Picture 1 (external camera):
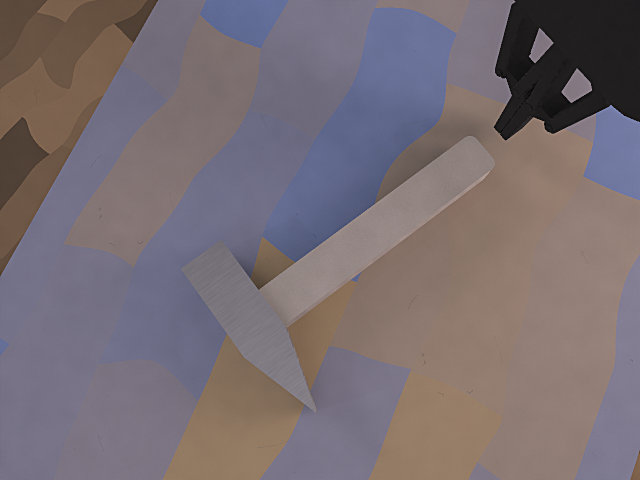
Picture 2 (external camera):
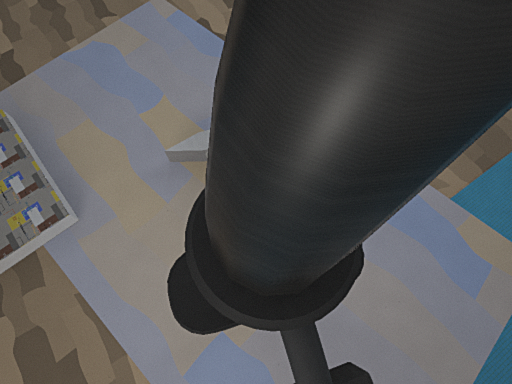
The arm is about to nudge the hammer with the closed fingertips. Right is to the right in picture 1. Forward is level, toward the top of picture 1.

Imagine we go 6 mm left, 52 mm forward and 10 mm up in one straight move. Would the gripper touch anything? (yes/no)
no
